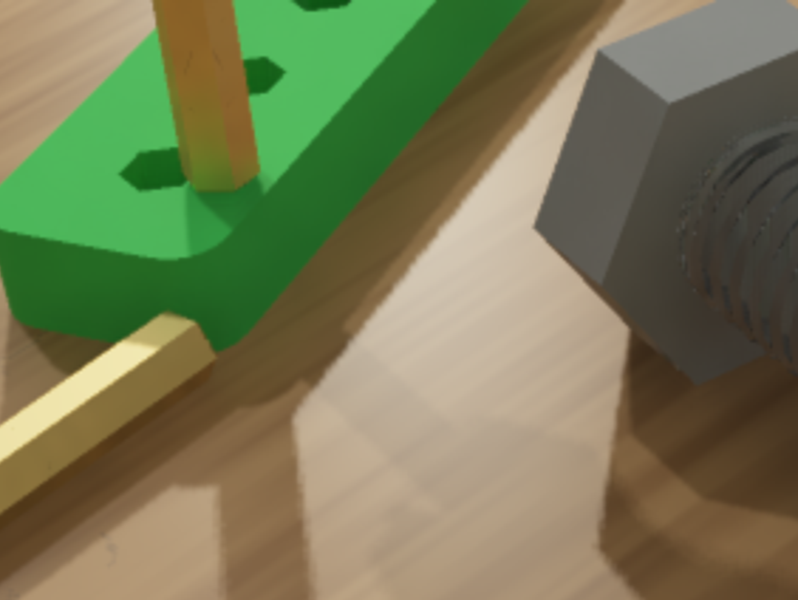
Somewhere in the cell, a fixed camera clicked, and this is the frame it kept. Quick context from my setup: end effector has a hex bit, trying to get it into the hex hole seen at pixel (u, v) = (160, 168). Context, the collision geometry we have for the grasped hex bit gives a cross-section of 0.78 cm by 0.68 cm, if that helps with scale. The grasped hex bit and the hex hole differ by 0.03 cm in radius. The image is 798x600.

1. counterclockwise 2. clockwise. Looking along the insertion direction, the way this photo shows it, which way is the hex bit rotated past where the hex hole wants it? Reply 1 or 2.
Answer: 2

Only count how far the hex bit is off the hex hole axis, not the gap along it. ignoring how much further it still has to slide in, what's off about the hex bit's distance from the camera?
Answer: it's too close

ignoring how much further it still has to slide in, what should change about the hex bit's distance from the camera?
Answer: make it farther

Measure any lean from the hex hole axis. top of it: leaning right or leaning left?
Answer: right

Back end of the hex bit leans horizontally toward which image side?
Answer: Right

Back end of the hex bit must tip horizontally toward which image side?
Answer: Left

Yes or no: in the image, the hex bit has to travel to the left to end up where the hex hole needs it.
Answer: Yes

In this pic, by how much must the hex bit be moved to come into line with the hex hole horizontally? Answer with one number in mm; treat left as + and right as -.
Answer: +5.8 mm
